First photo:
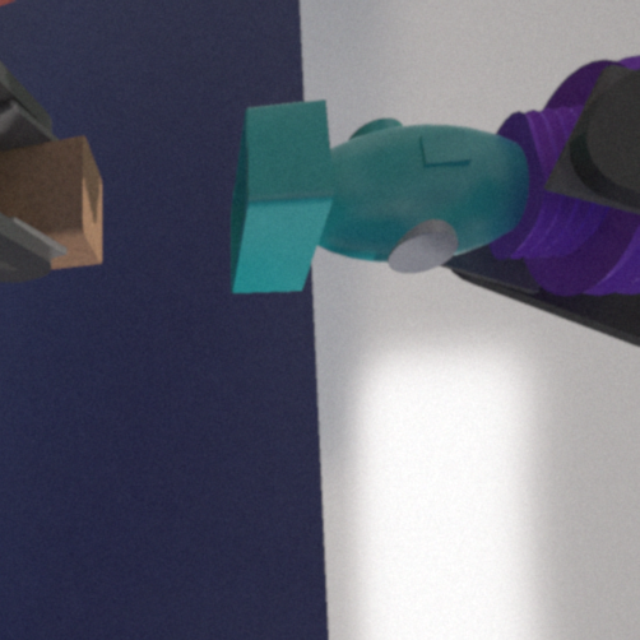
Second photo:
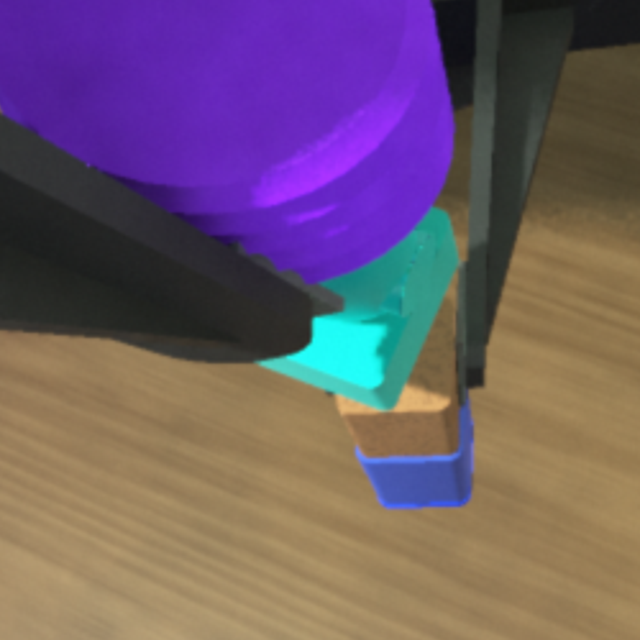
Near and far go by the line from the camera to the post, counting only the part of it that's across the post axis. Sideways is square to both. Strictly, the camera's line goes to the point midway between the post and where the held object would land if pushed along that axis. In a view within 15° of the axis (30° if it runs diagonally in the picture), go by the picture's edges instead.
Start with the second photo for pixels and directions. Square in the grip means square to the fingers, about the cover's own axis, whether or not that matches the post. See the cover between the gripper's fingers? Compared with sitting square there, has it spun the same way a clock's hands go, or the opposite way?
It has spun the same way as a clock's hands, by 23°.
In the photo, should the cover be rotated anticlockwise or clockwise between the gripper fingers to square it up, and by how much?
It should be rotated 23° anticlockwise between the fingers.
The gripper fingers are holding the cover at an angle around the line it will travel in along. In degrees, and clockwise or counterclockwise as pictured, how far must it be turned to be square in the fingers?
23 degrees, counterclockwise
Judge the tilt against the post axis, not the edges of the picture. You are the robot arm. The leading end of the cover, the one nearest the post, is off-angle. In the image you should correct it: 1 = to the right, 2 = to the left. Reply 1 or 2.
2
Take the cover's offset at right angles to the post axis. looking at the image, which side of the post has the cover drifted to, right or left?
left
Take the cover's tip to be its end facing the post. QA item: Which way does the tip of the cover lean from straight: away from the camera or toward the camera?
The tip leans 3° away from the camera.
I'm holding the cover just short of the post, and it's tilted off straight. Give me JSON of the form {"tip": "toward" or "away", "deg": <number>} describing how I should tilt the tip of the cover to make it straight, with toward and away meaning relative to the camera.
{"tip": "toward", "deg": 3}
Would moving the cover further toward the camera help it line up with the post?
No
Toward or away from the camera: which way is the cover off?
Toward the camera
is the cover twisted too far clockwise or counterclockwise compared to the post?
clockwise
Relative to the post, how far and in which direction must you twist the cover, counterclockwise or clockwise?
Twist it 23° counterclockwise.
